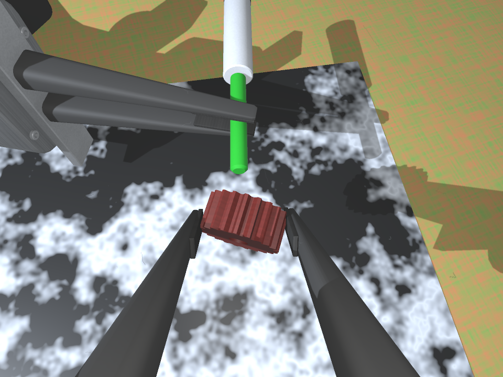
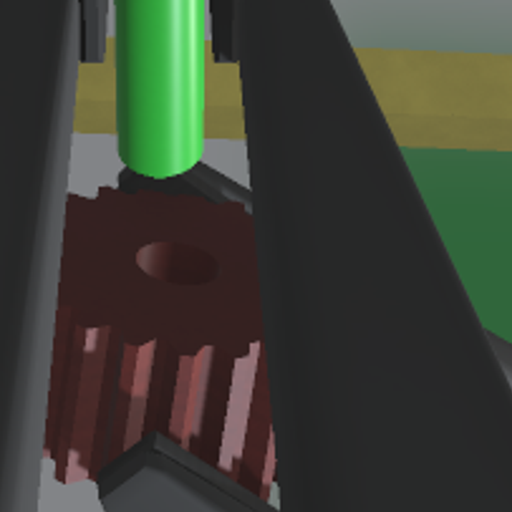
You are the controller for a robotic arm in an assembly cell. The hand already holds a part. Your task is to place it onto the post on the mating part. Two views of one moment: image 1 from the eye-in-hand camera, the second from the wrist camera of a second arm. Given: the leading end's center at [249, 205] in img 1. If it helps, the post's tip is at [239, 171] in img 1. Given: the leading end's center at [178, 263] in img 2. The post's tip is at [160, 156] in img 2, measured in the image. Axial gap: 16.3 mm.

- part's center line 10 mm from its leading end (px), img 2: [163, 361]
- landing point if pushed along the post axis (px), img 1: [248, 169]

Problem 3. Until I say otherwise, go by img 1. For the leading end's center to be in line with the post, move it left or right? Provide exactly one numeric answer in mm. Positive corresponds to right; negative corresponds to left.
-3.8

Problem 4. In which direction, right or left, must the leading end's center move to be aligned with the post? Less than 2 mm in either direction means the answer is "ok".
left

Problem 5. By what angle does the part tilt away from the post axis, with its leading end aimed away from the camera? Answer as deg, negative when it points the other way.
-8

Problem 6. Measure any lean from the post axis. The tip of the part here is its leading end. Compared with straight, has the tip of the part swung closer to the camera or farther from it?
closer
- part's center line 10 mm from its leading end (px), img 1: [241, 229]

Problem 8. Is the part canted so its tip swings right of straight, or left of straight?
Right
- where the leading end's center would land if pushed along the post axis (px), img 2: [178, 126]

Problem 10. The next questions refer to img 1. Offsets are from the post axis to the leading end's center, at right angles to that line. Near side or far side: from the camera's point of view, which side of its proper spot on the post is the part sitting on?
Near side

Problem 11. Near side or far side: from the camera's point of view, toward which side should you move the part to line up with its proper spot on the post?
Far side
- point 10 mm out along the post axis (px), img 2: [160, 242]

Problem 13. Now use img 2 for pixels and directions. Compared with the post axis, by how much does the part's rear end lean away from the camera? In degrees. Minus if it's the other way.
-18

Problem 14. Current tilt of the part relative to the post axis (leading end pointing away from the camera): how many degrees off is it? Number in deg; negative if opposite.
18
